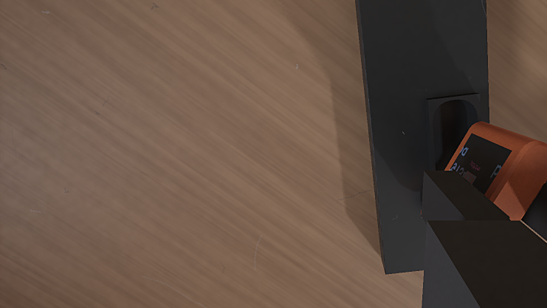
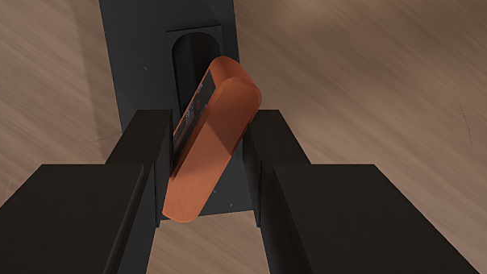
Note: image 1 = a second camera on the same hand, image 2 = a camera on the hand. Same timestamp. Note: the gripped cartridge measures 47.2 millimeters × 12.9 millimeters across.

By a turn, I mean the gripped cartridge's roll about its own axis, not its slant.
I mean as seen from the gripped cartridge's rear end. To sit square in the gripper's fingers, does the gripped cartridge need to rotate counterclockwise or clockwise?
Counterclockwise

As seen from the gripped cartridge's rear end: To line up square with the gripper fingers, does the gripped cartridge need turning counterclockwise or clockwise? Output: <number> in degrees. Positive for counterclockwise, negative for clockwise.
28
